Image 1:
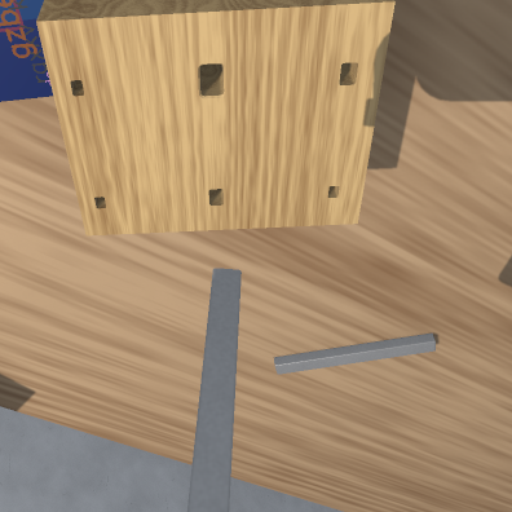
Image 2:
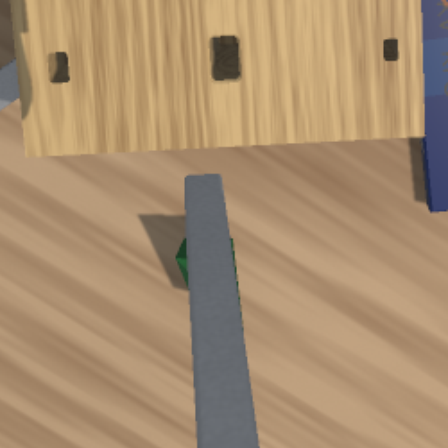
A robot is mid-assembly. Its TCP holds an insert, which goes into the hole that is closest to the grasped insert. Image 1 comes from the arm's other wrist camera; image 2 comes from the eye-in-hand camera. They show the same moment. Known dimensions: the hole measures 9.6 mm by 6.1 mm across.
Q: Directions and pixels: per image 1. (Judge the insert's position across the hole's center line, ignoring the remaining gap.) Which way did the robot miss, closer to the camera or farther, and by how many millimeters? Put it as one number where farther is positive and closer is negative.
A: -0.9 mm
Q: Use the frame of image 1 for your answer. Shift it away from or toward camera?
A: Away
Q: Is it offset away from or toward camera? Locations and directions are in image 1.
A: Toward
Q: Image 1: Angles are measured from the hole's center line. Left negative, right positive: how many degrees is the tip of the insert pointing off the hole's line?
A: 6°
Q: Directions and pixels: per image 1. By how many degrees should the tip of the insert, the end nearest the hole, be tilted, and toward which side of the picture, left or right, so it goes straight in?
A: 6° to the left
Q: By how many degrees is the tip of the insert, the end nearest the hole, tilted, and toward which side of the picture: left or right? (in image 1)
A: 6° to the right
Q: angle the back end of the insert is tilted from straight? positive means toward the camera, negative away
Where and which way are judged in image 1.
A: +7°
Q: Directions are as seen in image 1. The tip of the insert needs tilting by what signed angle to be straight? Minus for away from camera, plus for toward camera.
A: +7°
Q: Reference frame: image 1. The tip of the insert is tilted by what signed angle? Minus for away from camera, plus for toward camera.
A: -7°
